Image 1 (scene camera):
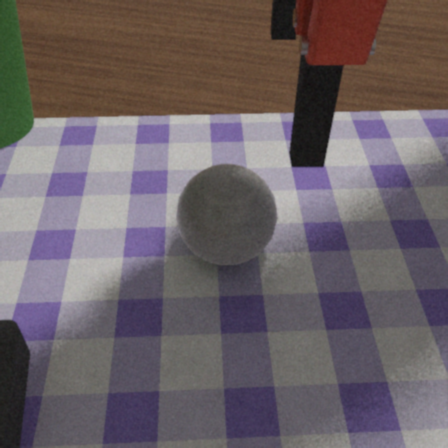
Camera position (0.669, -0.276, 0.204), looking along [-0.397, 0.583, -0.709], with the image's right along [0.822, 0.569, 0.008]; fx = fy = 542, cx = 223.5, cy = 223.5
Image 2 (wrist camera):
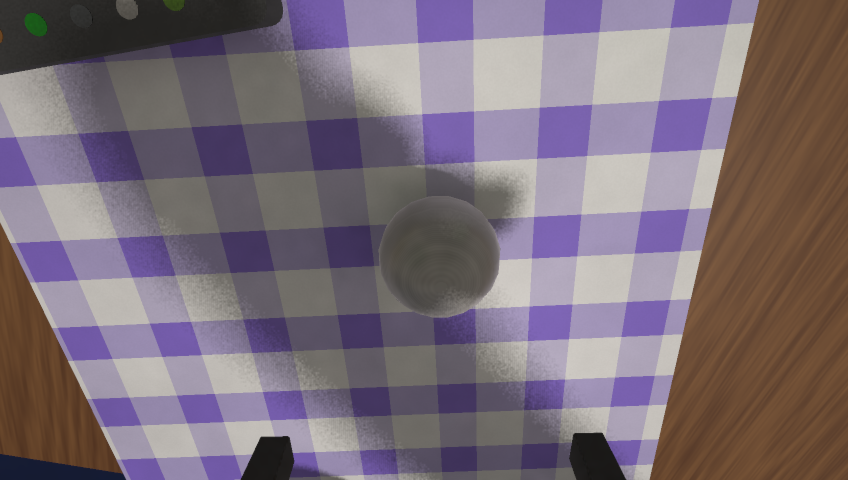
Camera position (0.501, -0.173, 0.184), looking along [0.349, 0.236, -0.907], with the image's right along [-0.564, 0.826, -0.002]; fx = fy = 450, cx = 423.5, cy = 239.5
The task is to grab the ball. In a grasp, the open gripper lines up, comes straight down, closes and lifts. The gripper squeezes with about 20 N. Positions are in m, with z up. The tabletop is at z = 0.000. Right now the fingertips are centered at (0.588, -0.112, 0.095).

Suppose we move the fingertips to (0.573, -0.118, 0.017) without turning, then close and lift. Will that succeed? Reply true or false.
true

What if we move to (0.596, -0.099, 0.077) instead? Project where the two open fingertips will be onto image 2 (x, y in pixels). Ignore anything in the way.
(328, 433) and (566, 430)

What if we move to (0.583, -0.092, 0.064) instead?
(371, 389) and (596, 386)

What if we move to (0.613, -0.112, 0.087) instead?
(261, 476) and (509, 473)

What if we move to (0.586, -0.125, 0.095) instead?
(249, 426) and (536, 423)

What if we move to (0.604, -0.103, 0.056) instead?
(319, 397) and (526, 394)
